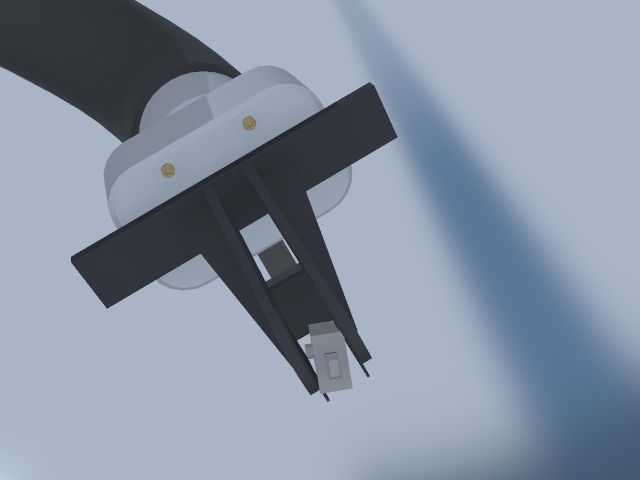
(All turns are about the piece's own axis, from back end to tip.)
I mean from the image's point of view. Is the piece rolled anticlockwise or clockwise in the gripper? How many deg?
clockwise, 21°
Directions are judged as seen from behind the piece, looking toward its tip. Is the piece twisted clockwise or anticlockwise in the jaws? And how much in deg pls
anticlockwise, 21°
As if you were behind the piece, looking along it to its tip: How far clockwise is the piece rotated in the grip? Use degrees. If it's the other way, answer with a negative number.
-21
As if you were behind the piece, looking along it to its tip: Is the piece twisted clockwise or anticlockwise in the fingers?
anticlockwise
